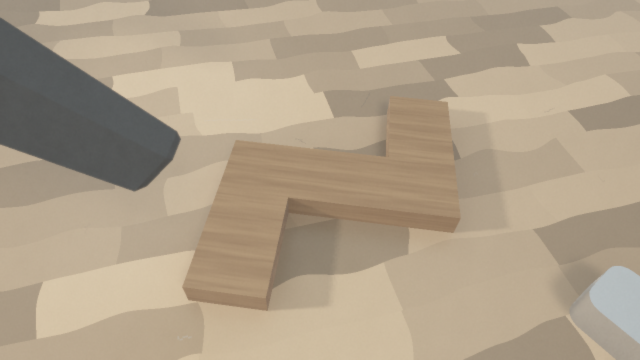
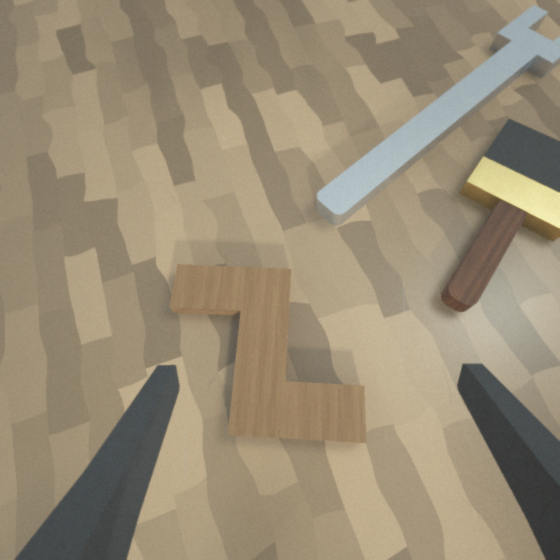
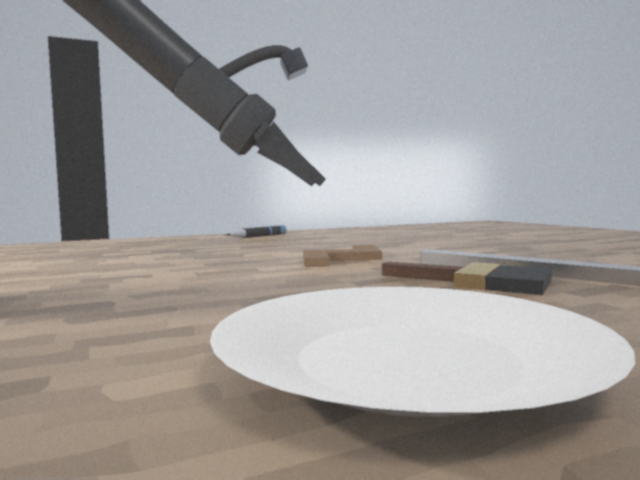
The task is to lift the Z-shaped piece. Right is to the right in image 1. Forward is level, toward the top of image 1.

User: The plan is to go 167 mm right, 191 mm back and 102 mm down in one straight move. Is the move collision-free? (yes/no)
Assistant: no
